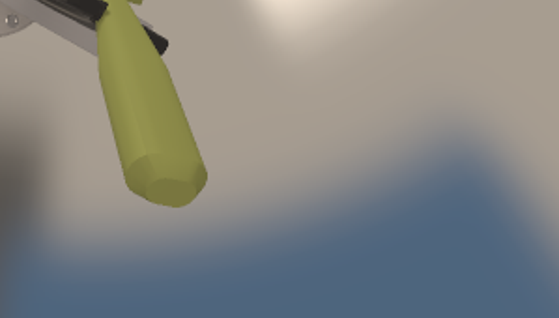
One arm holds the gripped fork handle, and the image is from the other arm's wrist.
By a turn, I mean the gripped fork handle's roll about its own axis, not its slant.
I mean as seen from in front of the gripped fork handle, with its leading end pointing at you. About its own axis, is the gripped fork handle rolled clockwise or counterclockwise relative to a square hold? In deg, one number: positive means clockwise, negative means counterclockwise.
-16
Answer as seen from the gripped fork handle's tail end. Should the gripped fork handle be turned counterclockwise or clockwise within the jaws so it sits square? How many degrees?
counterclockwise, 16°
